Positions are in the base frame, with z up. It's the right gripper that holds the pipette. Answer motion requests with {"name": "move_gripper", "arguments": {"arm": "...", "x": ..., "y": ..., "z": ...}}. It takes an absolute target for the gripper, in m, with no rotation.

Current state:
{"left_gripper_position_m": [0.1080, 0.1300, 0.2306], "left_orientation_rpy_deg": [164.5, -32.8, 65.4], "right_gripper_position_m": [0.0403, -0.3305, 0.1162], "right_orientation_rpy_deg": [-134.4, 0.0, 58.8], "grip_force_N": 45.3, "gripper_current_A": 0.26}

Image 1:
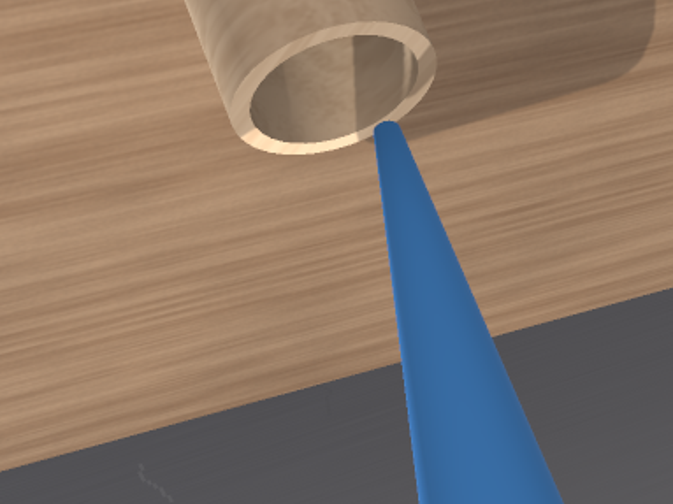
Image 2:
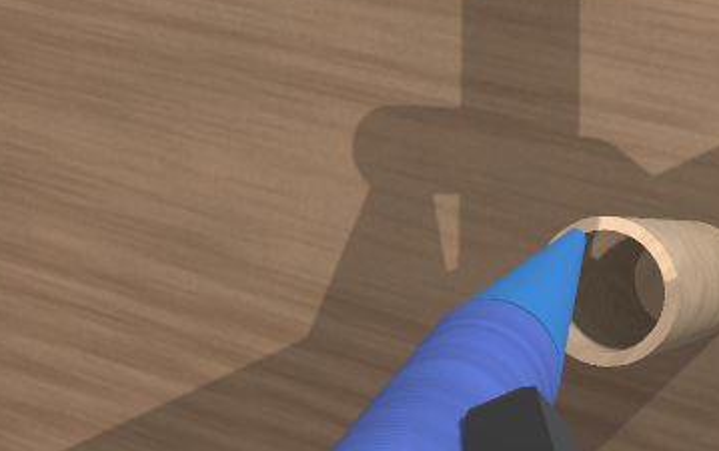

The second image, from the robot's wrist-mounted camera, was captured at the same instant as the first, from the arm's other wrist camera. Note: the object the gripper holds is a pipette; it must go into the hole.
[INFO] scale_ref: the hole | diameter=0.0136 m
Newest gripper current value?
0.26 A
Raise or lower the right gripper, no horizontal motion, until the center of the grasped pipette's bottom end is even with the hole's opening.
{"name": "move_gripper", "arguments": {"arm": "right", "x": 0.0403, "y": -0.3305, "z": 0.1148}}
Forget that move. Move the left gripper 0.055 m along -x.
{"name": "move_gripper", "arguments": {"arm": "left", "x": 0.0530, "y": 0.1300, "z": 0.2306}}
